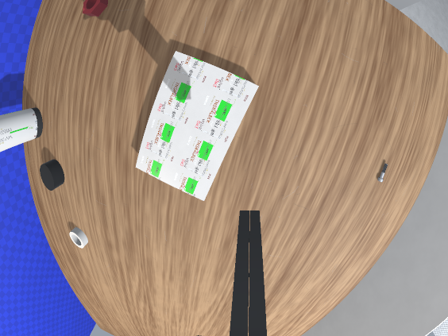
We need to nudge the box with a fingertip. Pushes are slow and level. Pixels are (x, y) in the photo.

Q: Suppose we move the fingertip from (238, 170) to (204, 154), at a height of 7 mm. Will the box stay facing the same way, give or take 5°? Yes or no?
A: No
